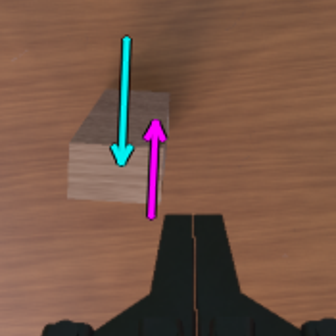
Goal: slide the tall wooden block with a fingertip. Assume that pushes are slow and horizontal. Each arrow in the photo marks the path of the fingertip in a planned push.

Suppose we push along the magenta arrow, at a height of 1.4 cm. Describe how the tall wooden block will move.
It slides, and turns counterclockwise by about 20° (seen from above).
